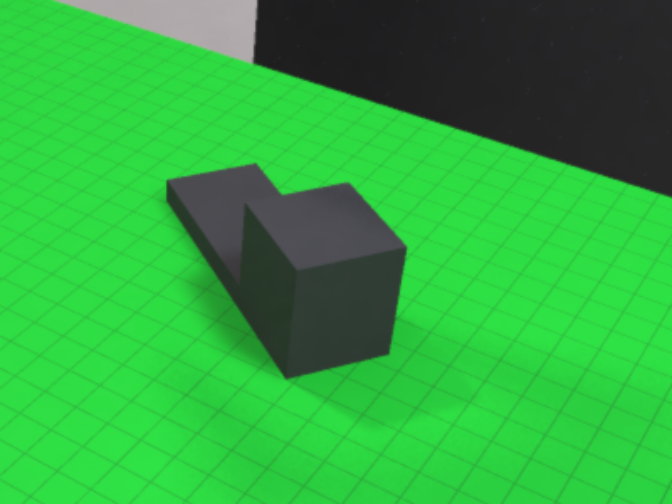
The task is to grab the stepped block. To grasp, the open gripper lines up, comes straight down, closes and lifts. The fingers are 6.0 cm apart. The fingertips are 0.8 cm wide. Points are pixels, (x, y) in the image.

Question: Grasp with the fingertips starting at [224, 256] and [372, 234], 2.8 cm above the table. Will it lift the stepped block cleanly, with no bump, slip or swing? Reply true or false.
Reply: true
